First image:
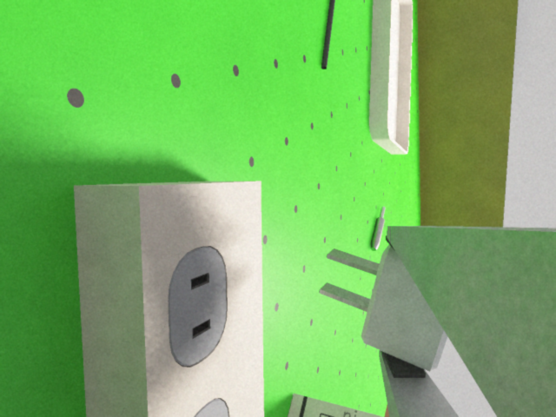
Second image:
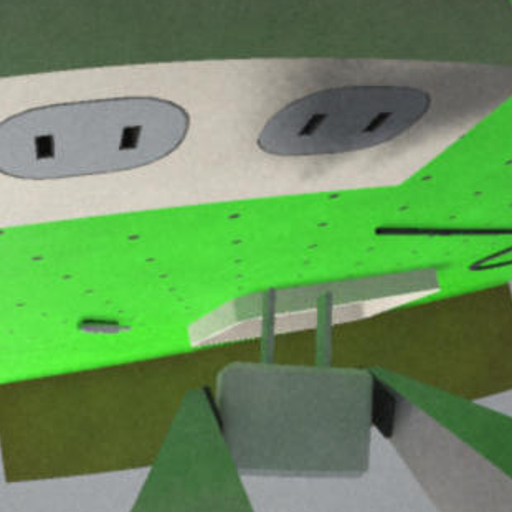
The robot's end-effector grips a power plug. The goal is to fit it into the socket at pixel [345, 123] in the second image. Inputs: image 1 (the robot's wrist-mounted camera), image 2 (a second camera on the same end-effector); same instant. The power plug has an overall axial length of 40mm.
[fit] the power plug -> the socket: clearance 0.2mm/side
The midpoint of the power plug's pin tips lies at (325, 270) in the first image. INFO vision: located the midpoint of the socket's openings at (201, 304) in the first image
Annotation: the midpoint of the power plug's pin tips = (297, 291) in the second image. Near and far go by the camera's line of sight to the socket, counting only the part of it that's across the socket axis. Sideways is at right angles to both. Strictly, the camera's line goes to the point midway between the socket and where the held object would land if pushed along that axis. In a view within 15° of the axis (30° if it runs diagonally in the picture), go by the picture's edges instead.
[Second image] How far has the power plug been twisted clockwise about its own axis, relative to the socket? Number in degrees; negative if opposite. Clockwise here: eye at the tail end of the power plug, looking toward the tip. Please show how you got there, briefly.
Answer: Across its tip, its midline runs from (265, 289) to (327, 294)
Matched to the socket, that would run from (267, 288) to (326, 294)
So it's rolled about 7° anticlockwise
So: -7
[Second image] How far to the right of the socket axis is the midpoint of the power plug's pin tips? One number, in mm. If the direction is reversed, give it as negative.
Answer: -17.2
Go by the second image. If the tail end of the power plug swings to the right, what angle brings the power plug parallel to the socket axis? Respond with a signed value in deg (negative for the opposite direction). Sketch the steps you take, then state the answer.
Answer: Tip at (297, 291)
30 mm back along its center line: (291, 429)
If it were straight, that would be at (322, 426)
The difference has a component of 29.8 px to the left
At about 4.63 px/mm, that's 29.8 / 4.63 = 6.4 mm
Its tail end leans asin(6.4 / 30) = 12° that way, so its tip points to the right
So: 12
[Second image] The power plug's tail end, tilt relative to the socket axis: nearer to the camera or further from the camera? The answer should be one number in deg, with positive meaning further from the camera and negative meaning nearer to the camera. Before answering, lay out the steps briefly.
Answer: If it were straight, the power plug would be seen about 82° from end-on
It's seen about 76° from end-on
Its tail end leans 82 - 76 = 6° nearer to the camera, so its tip points further from the camera
So: -6
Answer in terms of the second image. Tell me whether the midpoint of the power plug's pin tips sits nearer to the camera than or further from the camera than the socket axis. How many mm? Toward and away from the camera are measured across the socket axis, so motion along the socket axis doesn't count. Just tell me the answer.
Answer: Further, 36.5 mm
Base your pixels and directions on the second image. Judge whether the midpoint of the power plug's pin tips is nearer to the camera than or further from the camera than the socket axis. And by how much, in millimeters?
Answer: Further, 36.5 mm
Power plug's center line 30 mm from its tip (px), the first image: (418, 304)
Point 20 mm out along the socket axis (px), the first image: (269, 316)
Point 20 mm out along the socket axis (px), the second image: (379, 237)
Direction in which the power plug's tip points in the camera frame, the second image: [0.09, -0.96, 0.25]
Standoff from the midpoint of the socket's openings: 19.9 mm
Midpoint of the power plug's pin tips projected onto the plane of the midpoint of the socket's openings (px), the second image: (277, 206)
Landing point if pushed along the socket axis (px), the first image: (271, 264)
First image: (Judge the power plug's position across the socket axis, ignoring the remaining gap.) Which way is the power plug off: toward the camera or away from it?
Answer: Away from the camera, 37.7 mm.
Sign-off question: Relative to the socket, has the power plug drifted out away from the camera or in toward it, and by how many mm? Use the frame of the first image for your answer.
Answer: Out away from the camera, 37.7 mm
